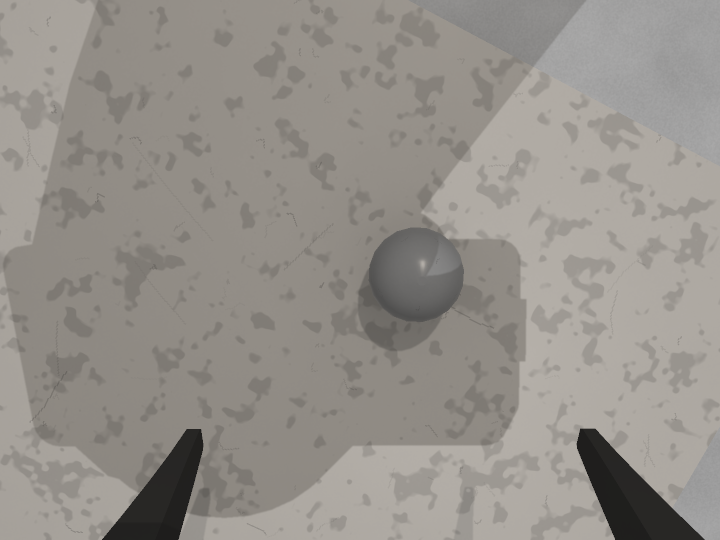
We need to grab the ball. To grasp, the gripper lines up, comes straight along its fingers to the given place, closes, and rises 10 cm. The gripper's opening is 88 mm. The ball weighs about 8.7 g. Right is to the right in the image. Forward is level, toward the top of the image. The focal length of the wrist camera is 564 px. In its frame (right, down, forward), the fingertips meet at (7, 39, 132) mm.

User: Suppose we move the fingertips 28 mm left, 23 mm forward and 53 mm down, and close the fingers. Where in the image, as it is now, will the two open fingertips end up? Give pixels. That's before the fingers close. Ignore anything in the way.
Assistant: (156, 301) and (430, 302)

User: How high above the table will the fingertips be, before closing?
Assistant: 14 mm

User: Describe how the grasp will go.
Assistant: A finger hits the ball on the way in.

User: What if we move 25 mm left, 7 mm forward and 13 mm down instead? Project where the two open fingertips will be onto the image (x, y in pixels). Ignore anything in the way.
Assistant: (116, 388) and (462, 388)

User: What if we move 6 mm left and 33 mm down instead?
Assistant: (210, 391) and (512, 390)

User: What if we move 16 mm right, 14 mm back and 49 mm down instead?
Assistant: (293, 414) and (564, 414)
